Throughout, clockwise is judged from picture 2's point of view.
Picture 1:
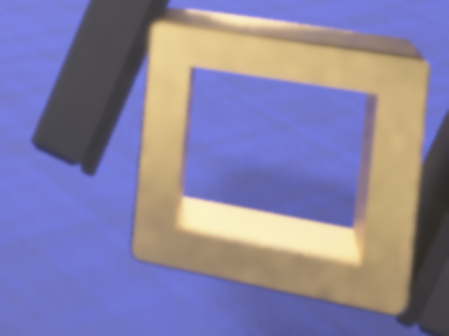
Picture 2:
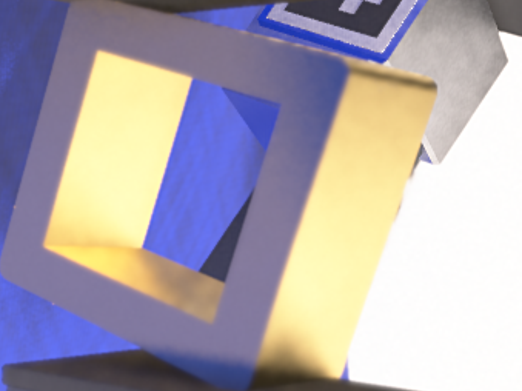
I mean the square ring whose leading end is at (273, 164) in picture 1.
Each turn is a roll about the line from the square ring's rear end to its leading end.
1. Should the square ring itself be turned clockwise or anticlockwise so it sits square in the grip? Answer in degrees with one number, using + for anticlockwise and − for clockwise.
16

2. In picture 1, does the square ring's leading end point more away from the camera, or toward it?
toward
